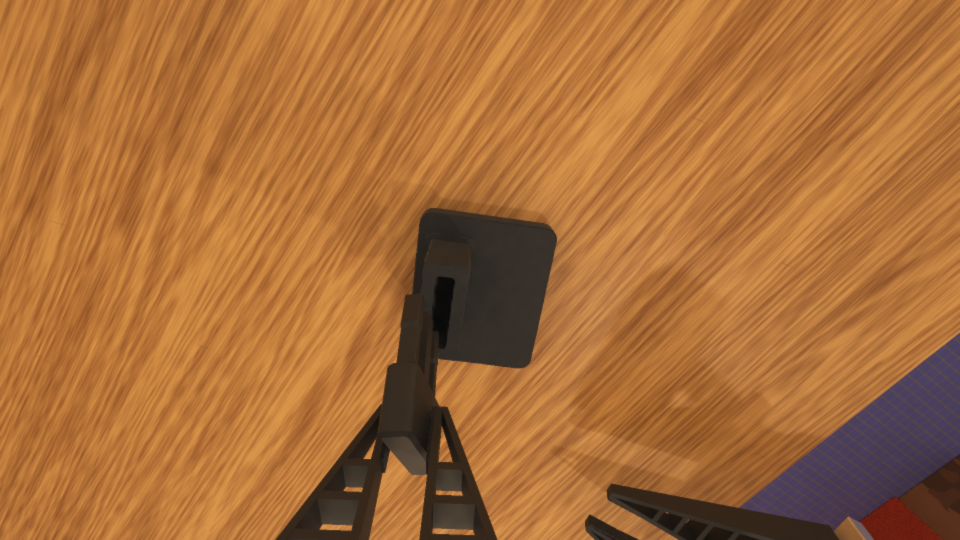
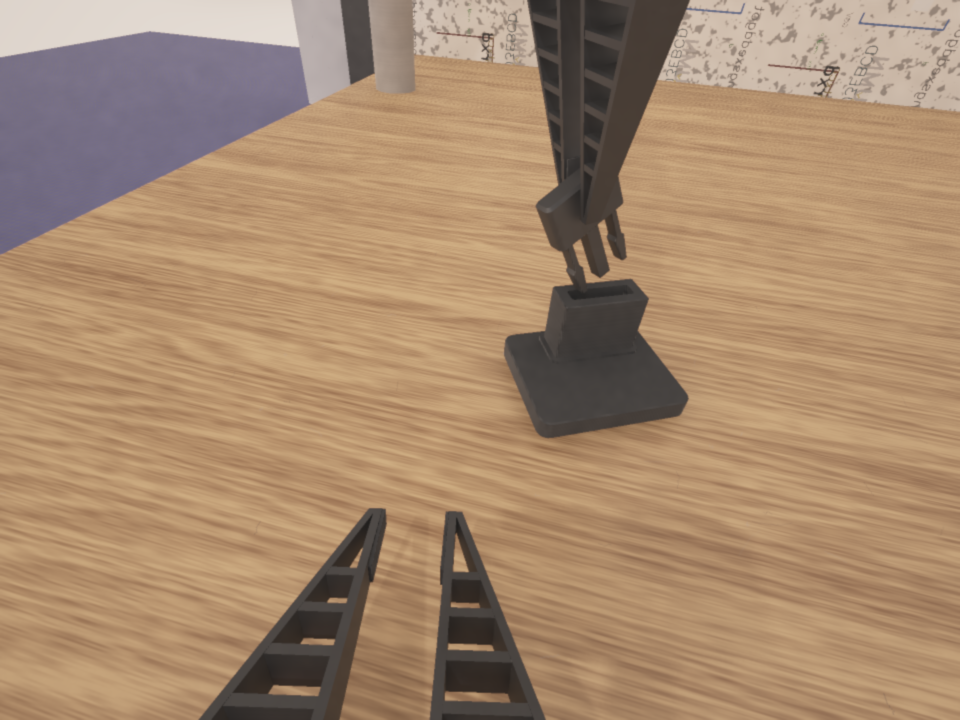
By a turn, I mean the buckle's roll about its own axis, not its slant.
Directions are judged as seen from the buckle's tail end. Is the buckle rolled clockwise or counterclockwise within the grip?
Counterclockwise
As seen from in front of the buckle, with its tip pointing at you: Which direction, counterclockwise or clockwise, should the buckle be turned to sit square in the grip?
Counterclockwise
